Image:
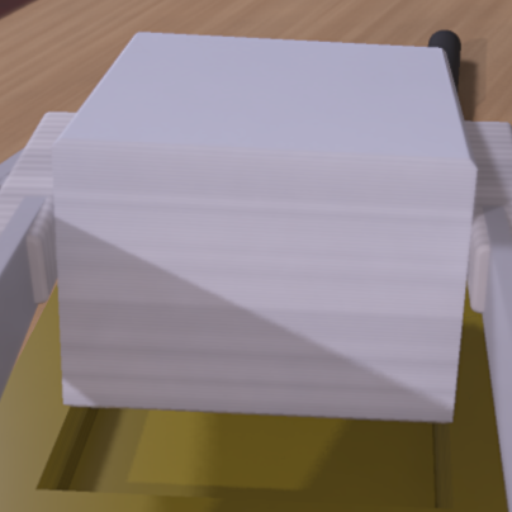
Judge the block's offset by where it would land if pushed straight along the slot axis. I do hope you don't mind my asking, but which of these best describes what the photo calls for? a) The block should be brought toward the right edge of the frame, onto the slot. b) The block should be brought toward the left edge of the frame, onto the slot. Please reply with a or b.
b

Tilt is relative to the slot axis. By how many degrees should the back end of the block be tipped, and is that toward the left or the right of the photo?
2°, toward the left.

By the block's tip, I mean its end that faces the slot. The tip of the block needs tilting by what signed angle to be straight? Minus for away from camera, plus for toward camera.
-5°

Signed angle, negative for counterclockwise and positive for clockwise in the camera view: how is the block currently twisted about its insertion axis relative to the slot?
-2°

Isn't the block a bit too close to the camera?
Yes
